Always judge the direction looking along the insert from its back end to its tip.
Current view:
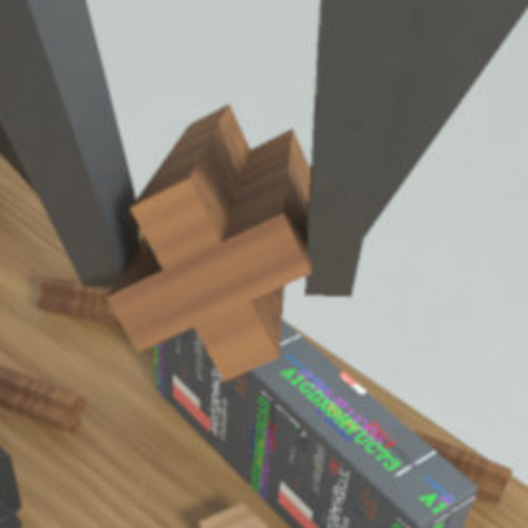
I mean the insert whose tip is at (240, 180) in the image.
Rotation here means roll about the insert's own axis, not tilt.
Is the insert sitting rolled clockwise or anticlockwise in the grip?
anticlockwise

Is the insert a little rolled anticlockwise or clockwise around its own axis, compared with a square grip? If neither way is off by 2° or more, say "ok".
anticlockwise
